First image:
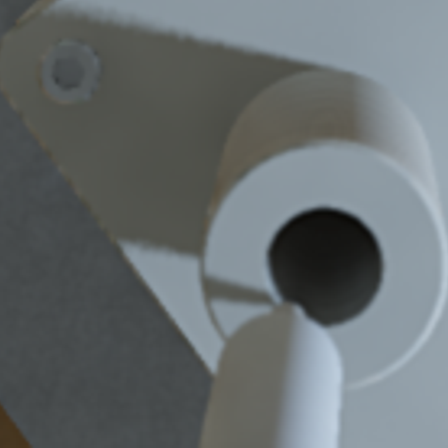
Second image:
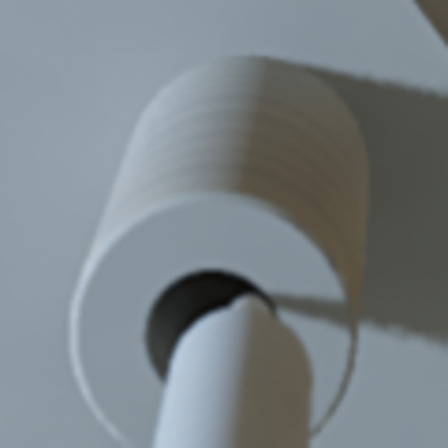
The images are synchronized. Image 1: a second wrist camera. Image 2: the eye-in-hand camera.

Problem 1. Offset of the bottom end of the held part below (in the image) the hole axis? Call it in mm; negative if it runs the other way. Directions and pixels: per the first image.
2.4

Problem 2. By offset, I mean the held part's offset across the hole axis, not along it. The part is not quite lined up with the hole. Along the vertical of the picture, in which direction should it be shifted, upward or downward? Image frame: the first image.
Upward

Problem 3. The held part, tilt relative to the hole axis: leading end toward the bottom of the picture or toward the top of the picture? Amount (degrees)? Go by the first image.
2° up

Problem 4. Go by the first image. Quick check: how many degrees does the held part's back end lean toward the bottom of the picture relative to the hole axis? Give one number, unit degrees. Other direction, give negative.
2

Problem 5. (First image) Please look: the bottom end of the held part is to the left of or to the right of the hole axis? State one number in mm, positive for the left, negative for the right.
2.4

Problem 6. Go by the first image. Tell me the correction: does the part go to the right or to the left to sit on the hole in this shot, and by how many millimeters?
To the right, 2.4 millimeters
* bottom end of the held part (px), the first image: (288, 303)
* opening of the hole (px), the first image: (324, 266)
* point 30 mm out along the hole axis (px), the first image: (321, 381)
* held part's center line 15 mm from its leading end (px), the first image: (279, 369)
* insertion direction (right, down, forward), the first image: [-0.02, 0.04, 1.00]
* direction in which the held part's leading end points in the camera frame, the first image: [0.00, 0.00, 1.00]
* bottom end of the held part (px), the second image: (253, 297)
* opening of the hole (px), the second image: (213, 336)
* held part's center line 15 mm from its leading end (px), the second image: (242, 374)
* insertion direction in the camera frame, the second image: [0.02, -0.04, 1.00]
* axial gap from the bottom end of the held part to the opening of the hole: 0.2 mm
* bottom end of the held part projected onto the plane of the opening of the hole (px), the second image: (253, 296)
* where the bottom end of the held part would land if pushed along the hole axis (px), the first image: (288, 303)
